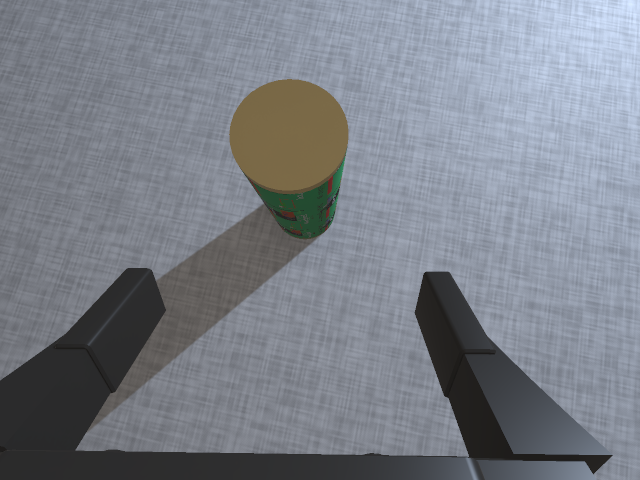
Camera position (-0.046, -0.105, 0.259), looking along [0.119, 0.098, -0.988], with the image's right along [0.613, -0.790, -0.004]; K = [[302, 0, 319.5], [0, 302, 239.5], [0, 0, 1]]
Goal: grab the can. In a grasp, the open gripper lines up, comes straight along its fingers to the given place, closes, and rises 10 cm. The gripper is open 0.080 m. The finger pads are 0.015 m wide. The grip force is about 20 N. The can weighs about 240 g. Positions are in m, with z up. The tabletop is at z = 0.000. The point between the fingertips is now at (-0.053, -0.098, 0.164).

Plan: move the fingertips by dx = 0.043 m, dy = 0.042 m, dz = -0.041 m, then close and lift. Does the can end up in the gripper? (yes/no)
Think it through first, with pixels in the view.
Open fingertips: (201, 160) and (369, 162)
Their height above the table: 0.123 m
Way in: clear.
The fingers overlap it by 0.019 m from their tips.
Width at the pads: 0.052 m
Once gripped, the pads press on it about 5° from head-on.
Weight: about 240 g
Center of mass: (299, 184)
The pads can hold that.
Answer: yes

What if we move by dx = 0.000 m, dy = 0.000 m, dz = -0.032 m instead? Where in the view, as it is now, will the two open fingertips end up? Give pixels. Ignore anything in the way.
(200, 289) and (393, 291)

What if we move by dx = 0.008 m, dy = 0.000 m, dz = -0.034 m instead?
(215, 274) and (403, 276)

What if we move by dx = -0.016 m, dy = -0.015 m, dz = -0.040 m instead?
(208, 341) and (395, 343)
